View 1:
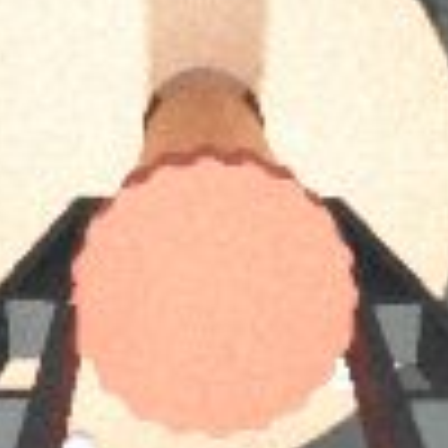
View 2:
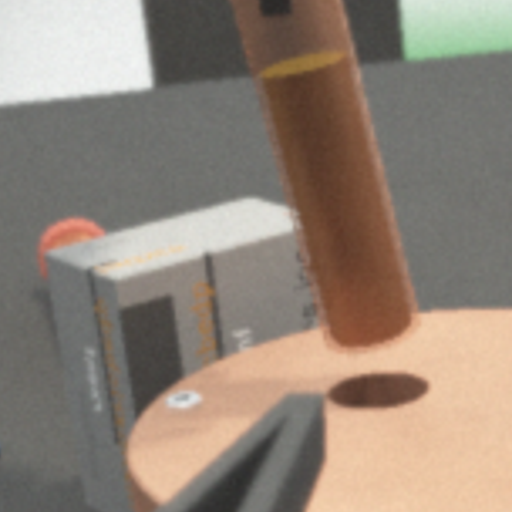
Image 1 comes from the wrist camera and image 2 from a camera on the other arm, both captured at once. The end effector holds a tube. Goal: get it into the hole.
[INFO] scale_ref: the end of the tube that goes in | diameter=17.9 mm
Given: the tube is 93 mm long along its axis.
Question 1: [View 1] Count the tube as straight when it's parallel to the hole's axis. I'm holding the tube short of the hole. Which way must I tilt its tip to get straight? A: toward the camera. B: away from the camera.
A
